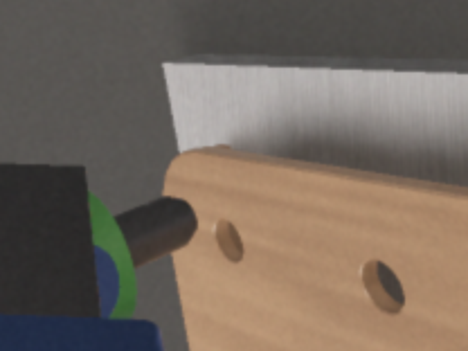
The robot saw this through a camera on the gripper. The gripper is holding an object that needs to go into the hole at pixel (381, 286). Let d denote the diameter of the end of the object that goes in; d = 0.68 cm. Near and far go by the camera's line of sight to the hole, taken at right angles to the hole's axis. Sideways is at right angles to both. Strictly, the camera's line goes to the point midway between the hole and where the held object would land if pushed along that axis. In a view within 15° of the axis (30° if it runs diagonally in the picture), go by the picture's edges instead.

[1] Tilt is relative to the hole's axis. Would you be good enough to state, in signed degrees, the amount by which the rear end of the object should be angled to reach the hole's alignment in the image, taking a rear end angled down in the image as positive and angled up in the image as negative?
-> -2°
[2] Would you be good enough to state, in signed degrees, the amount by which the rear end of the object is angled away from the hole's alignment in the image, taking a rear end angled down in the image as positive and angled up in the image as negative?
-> +2°
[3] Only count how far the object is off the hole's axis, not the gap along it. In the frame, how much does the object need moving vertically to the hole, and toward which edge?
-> 17.0 mm, toward the bottom edge
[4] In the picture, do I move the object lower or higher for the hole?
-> Move it lower in the picture.
